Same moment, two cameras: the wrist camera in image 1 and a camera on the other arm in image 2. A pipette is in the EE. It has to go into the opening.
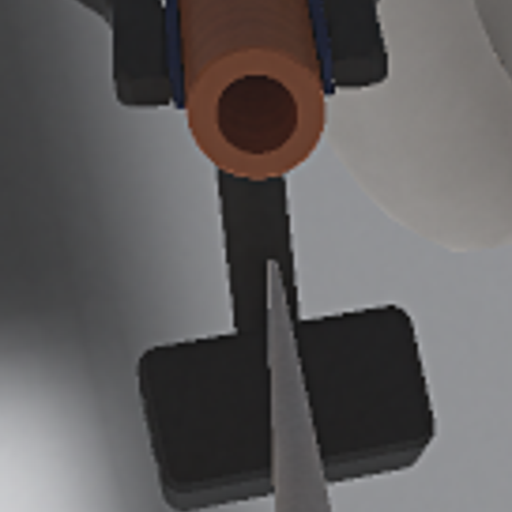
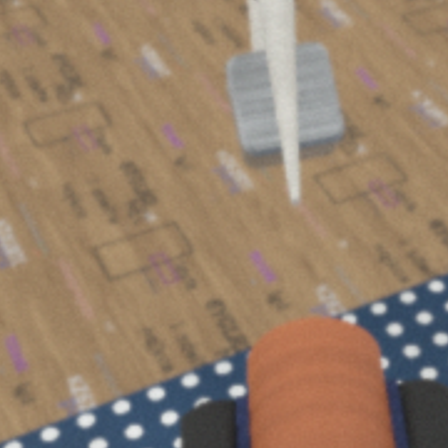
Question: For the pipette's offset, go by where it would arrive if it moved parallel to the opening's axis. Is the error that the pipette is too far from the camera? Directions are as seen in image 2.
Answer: No
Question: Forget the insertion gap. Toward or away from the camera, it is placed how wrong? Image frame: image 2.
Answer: Too much toward the camera
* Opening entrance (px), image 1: (257, 115)
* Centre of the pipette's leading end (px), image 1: (272, 265)
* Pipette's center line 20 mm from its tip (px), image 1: (285, 371)
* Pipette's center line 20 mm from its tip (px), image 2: (286, 110)
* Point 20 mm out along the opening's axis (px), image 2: (302, 247)
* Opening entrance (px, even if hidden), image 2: (314, 361)
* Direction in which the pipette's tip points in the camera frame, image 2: [0.14, 0.74, -0.66]
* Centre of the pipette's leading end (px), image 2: (295, 202)
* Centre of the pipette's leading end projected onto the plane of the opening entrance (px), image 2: (308, 330)
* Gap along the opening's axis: 2.29 cm
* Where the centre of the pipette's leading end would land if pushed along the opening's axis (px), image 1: (259, 160)
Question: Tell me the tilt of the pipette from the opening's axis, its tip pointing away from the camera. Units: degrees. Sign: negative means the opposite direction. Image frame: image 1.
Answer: 0
